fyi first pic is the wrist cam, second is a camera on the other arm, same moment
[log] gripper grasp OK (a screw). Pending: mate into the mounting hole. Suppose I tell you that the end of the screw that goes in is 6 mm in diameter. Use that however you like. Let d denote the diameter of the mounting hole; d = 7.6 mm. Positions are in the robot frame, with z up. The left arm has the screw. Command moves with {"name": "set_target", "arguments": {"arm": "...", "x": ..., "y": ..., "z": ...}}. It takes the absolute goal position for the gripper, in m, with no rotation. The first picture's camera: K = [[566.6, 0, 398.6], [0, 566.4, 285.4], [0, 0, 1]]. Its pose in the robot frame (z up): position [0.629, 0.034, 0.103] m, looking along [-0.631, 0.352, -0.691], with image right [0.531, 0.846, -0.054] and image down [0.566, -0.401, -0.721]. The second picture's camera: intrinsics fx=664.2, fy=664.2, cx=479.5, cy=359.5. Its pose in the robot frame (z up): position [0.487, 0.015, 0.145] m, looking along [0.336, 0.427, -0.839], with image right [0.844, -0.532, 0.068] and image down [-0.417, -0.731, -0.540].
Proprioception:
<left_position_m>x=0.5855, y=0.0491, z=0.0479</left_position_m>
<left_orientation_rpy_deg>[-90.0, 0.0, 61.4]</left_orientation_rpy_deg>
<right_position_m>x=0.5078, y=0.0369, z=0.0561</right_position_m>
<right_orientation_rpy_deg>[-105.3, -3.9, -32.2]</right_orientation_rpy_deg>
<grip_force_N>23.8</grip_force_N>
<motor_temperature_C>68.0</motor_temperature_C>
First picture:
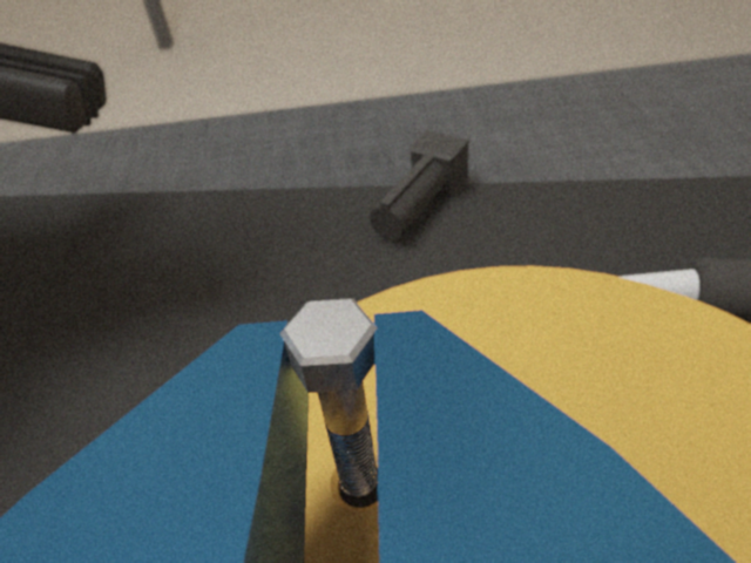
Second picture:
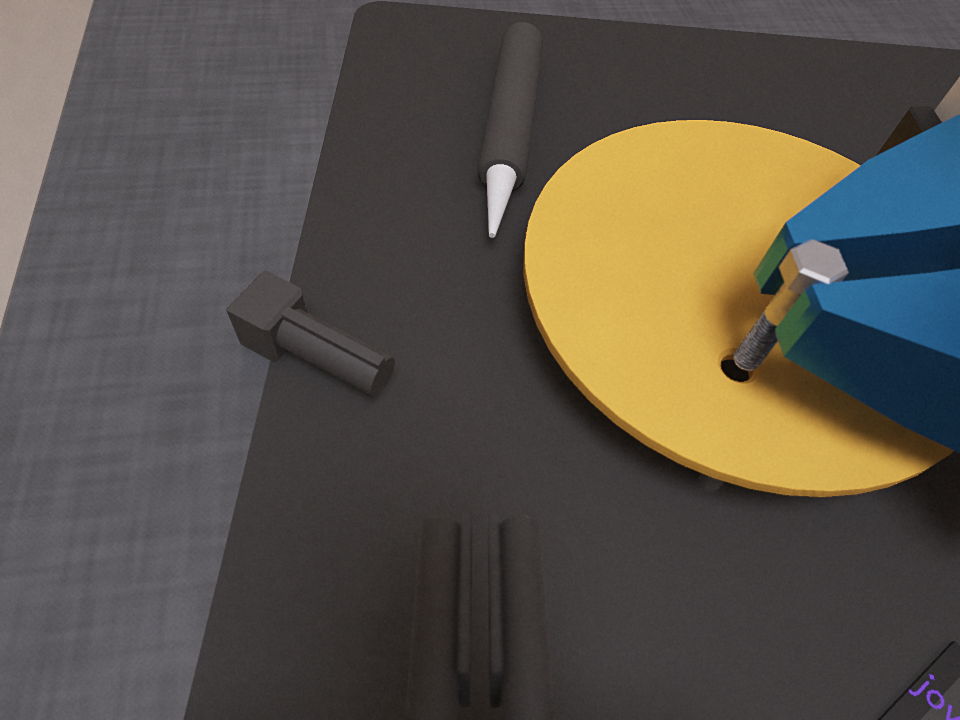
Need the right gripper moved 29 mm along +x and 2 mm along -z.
{"name": "set_target", "arguments": {"arm": "right", "x": 0.5368, "y": 0.0369, "z": 0.0541}}
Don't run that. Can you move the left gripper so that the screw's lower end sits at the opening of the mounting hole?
{"name": "set_target", "arguments": {"arm": "left", "x": 0.5849, "y": 0.0495, "z": 0.0456}}
